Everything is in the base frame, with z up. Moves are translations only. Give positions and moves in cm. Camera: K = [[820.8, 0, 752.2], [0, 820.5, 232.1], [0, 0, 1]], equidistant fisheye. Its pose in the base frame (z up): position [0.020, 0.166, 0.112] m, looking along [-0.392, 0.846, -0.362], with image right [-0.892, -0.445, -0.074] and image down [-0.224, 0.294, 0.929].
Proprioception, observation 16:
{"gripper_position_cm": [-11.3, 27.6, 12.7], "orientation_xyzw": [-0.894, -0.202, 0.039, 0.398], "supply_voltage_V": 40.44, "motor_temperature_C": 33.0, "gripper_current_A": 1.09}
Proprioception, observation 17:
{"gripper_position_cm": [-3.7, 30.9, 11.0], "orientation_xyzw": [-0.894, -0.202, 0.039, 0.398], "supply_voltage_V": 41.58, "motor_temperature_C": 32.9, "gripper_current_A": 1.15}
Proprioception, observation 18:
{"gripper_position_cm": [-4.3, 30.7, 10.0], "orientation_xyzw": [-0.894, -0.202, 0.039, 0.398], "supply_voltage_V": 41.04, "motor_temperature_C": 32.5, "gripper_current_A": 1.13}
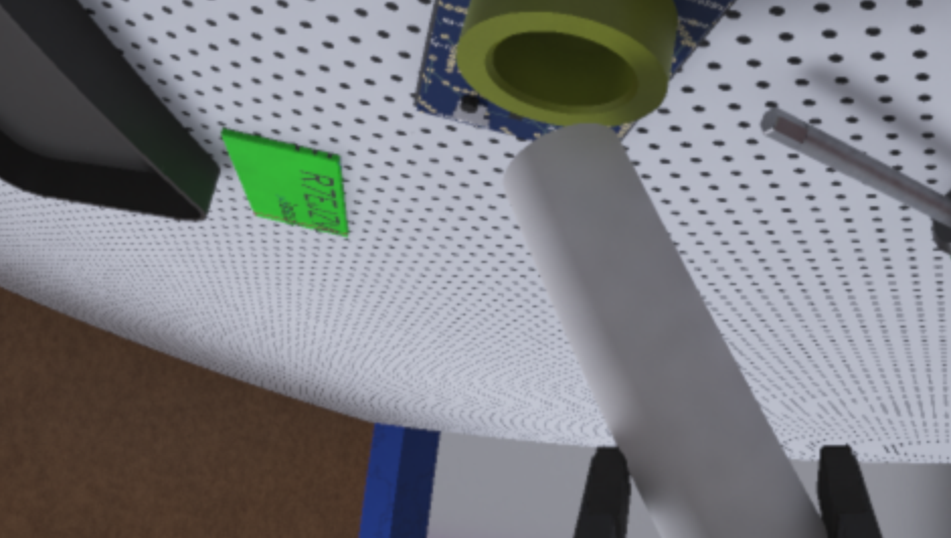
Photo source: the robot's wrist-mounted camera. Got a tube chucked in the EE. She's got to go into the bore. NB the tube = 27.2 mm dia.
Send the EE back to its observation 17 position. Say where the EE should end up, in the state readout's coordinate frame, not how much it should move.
[-3.7, 30.9, 11.0]
